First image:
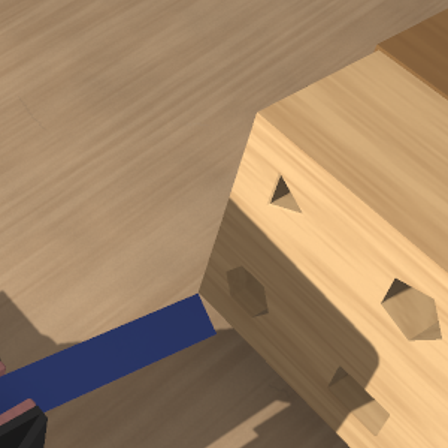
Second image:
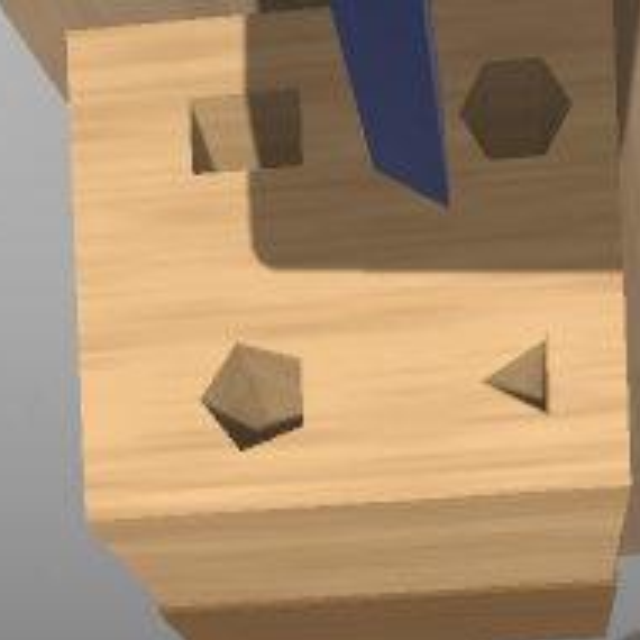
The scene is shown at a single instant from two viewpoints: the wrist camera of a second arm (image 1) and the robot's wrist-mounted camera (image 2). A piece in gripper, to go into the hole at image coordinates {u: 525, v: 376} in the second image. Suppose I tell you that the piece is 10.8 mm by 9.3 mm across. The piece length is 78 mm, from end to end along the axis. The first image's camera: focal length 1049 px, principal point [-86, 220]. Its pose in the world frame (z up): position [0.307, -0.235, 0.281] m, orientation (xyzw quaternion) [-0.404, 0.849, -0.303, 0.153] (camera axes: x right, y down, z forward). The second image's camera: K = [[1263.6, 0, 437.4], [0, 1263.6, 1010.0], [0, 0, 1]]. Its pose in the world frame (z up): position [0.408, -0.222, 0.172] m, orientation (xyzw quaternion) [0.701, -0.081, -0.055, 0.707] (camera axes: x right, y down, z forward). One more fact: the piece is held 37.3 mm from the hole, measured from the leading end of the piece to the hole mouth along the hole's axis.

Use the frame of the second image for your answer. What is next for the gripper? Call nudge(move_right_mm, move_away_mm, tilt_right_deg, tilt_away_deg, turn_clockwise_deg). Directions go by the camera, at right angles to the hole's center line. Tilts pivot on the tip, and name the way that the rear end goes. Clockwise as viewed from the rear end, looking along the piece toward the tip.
nudge(12.3, -9.5, 1, 13, 1)
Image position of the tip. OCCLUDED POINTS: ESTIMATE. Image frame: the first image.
[199, 316]
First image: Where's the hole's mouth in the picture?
[283, 198]
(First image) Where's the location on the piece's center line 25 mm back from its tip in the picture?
[125, 348]
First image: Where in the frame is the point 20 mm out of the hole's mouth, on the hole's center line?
[224, 230]
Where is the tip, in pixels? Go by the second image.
[422, 164]
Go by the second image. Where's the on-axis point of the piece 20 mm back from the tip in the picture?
[409, 89]
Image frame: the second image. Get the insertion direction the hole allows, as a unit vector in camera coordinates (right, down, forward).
[0.07, -0.01, 1.00]
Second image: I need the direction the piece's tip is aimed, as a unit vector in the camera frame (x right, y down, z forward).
[0.06, -0.24, 0.97]
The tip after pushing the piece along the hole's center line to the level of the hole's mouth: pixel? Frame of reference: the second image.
[442, 322]
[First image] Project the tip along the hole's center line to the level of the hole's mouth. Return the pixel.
[309, 252]
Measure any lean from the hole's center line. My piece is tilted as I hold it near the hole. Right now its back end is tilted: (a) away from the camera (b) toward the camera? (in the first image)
b
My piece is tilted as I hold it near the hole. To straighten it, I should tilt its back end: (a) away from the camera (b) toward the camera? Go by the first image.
a
